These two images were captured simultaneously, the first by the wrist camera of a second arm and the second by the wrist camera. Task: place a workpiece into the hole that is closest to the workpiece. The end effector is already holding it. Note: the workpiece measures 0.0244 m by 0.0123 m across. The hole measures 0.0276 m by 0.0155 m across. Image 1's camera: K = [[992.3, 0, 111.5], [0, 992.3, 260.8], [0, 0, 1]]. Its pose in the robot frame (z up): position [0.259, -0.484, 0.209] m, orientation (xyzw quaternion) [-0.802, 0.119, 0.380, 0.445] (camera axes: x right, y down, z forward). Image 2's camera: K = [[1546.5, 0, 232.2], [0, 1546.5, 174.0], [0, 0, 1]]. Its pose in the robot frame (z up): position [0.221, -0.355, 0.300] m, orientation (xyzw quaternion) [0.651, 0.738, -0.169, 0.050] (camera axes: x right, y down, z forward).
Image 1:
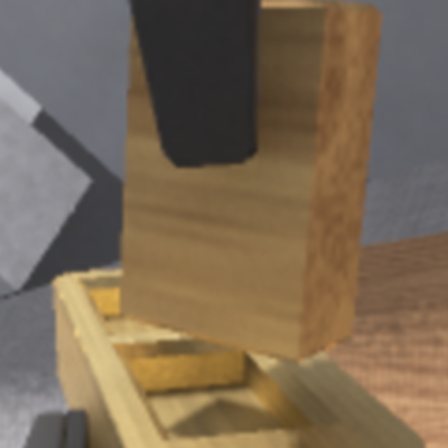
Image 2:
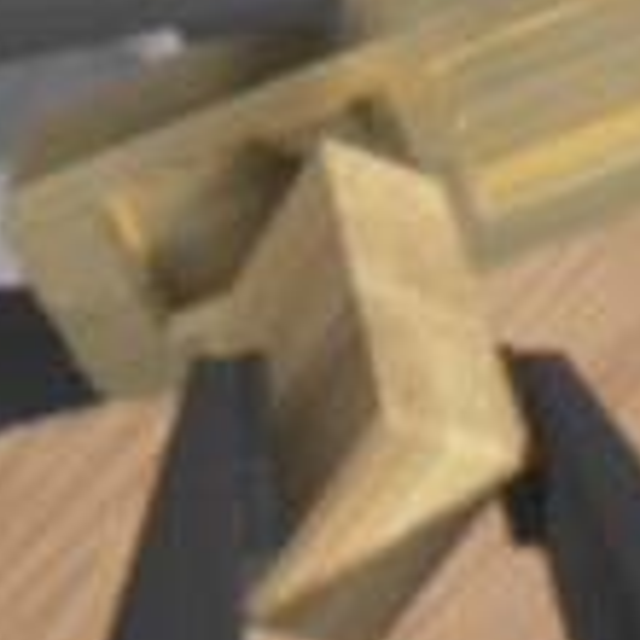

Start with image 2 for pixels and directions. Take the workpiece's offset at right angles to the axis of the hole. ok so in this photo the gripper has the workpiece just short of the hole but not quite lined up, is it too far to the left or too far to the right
too far to the right
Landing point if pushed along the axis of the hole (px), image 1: (232,366)
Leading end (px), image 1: (232,331)
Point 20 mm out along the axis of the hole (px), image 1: (213,207)
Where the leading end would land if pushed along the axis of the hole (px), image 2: (314,229)
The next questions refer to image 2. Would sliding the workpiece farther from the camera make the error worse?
Yes
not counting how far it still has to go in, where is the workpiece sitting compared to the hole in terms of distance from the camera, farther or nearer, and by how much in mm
farther, 2.1 mm
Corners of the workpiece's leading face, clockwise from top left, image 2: (325,144), (424,181), (312,353), (218,322)
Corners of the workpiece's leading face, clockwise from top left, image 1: (129,319), (180,303), (340,343), (293,364)
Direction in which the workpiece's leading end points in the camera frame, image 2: [-0.08, -0.55, 0.83]
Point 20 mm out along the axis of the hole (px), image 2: (283,340)
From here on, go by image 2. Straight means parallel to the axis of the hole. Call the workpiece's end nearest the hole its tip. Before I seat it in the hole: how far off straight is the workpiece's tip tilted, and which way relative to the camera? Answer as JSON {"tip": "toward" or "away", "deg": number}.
{"tip": "toward", "deg": 3.7}
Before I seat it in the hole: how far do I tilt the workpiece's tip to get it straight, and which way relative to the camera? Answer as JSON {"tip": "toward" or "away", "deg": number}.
{"tip": "away", "deg": 3.7}
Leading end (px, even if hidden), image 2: (318,253)
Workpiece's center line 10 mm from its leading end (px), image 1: (237,247)
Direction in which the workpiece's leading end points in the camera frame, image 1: [-0.04, 0.97, 0.22]
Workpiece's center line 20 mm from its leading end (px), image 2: (347,394)
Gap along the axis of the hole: 4.4 mm
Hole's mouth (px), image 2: (268,218)
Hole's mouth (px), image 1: (214,379)
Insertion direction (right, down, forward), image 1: [0.03, 0.97, 0.24]
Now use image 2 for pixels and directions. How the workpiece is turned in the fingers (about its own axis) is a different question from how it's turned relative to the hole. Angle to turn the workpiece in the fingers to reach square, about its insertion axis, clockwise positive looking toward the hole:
-26.5°
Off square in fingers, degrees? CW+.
+26.5°
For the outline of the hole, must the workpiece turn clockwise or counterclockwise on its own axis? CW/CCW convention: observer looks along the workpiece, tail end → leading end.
Clockwise
